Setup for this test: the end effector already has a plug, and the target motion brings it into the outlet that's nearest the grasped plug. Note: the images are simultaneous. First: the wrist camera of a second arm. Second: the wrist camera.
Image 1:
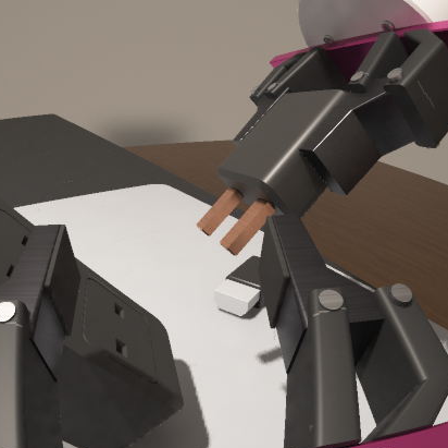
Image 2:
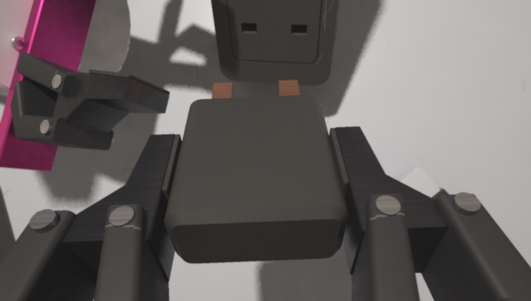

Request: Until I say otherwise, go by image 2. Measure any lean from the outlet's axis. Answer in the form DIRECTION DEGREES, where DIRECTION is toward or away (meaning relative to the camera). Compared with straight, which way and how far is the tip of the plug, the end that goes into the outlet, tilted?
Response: away 3

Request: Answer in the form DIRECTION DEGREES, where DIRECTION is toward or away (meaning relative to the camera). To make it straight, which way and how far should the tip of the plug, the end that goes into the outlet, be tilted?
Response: toward 3

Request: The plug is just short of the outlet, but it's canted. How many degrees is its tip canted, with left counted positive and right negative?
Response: +10°
